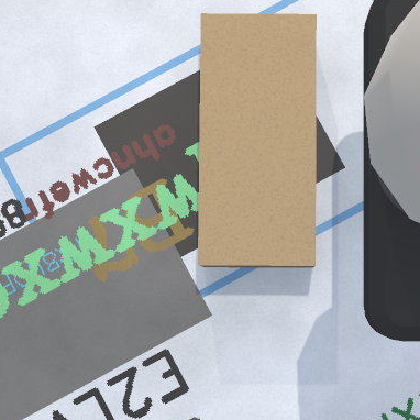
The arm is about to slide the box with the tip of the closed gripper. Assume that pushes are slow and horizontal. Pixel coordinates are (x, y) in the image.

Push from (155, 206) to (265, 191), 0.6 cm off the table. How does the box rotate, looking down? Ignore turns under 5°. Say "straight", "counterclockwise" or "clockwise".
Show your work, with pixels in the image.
In the image, it goes mostly right.
The center of mass is at (258, 144).
The push's line passes below the center of mass.
Pushing right, below the center of mass, turns it counterclockwise.
Answer: counterclockwise
